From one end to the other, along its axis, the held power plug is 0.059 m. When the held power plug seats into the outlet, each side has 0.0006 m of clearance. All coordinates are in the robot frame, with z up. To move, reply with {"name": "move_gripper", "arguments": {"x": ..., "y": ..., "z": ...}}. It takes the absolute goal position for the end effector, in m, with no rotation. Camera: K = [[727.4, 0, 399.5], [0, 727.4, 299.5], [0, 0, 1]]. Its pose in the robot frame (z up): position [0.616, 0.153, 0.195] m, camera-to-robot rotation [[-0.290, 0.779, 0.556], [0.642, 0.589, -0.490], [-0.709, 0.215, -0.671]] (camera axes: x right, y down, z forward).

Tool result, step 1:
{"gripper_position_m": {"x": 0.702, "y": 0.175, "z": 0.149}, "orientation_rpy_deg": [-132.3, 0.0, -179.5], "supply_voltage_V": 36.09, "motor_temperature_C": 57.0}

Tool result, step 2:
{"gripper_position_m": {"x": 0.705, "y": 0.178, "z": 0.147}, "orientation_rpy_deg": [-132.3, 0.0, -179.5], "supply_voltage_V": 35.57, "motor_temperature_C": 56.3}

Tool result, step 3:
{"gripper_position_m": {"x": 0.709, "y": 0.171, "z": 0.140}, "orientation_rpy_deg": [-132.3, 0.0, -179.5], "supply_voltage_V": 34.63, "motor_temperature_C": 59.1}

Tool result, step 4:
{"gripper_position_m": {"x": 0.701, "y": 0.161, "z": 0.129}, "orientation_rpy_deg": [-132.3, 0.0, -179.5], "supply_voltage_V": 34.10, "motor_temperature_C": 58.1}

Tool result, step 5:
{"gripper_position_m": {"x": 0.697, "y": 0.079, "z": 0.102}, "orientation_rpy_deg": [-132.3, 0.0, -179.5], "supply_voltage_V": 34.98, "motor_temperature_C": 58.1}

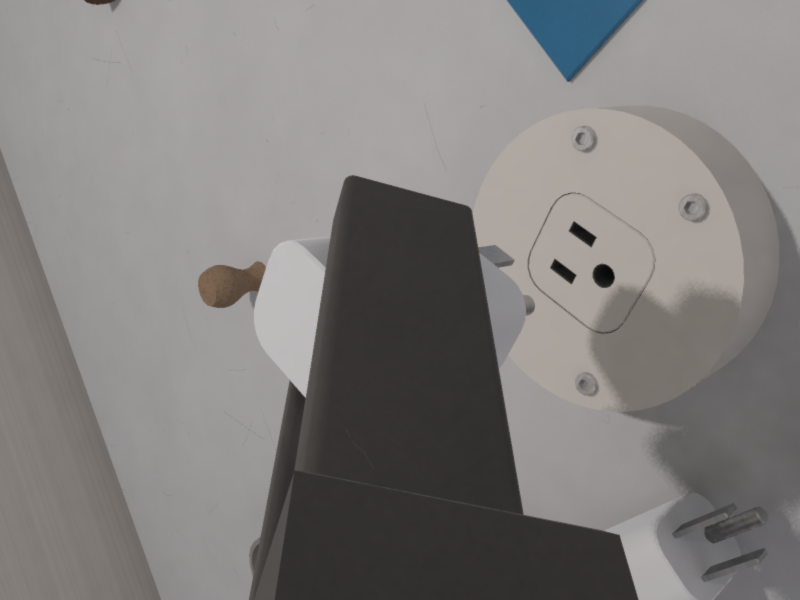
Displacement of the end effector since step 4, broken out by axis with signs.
{"x": -0.004, "y": -0.082, "z": -0.027}
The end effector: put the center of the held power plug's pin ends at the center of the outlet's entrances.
{"name": "move_gripper", "arguments": {"x": 0.701, "y": 0.076, "z": 0.061}}
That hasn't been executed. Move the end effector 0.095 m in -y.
{"name": "move_gripper", "arguments": {"x": 0.697, "y": -0.016, "z": 0.102}}
